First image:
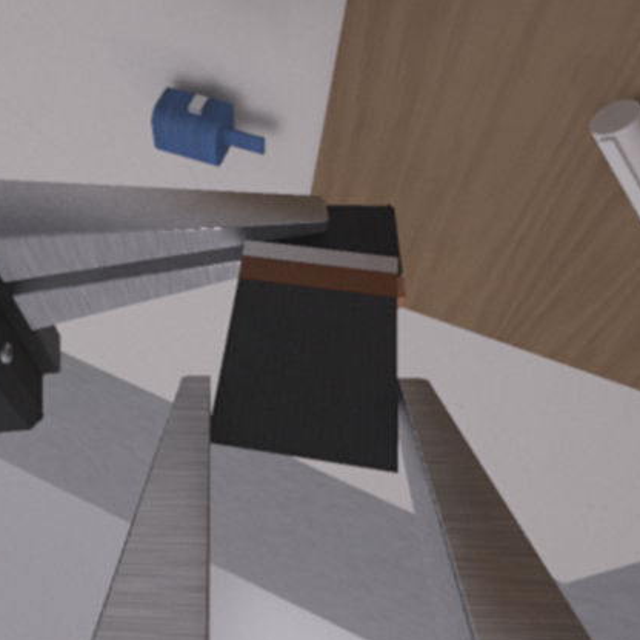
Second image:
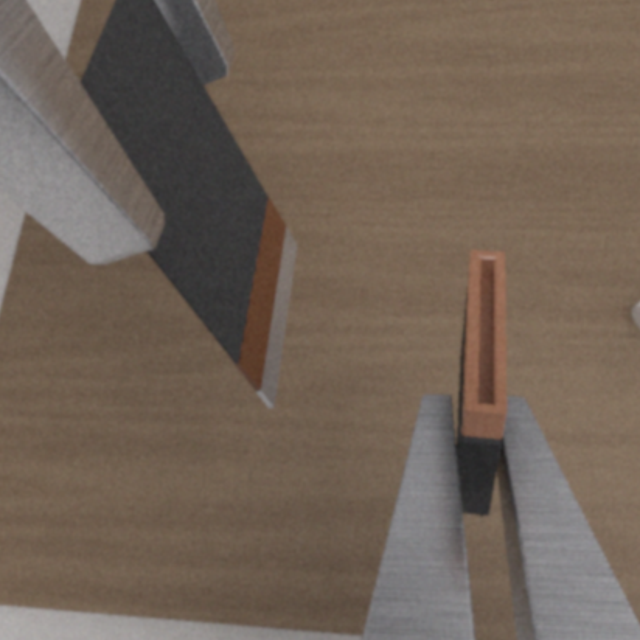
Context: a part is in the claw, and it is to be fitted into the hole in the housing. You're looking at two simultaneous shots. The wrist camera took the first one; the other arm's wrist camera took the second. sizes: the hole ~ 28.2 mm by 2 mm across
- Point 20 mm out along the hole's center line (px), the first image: x=334, y=390
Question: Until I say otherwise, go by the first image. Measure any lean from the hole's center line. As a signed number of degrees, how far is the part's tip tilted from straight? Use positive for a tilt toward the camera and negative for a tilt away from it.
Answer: -18.4°
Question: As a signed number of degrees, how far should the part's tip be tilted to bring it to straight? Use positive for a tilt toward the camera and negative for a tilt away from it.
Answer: +18.4°
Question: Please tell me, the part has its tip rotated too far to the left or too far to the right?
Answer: Too far to the right.
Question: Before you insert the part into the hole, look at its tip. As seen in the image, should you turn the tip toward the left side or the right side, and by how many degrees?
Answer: The left side, 6.0 degrees
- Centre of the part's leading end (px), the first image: x=319, y=250
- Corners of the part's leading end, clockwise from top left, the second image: x=292, y=248, x=296, y=247, x=274, y=404, x=269, y=405
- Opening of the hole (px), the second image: x=486, y=323
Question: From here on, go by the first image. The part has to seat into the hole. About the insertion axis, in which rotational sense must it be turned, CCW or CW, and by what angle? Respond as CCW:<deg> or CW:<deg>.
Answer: CW:2.1
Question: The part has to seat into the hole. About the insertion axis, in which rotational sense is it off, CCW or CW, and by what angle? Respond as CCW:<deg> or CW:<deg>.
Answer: CCW:2.1
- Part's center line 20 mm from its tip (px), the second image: x=217, y=219
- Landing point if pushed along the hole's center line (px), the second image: x=286, y=340
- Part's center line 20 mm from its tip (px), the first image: x=312, y=330
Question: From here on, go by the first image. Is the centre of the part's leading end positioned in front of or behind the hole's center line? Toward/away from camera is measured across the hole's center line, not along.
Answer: In front
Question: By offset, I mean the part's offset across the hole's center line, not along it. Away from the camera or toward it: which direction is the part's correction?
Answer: Away from the camera.
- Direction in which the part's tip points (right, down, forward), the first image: [0.22, -0.70, 0.68]
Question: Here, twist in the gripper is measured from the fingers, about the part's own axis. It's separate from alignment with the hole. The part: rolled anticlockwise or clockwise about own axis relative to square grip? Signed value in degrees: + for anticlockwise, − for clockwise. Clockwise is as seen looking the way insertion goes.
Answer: -1.3
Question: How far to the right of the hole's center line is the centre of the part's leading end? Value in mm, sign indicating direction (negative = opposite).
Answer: -0.8
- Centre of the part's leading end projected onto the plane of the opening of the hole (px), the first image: x=318, y=232
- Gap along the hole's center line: 3.8 mm
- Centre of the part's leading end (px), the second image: x=284, y=320
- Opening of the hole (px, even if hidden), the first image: x=328, y=302
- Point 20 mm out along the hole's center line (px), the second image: x=502, y=204
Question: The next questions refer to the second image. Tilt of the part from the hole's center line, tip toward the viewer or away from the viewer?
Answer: Away
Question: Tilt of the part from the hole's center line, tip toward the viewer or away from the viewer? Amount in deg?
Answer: 8.3° away
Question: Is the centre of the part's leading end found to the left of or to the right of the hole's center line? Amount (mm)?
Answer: 27.3 mm left
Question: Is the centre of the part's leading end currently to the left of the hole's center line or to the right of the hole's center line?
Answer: Left
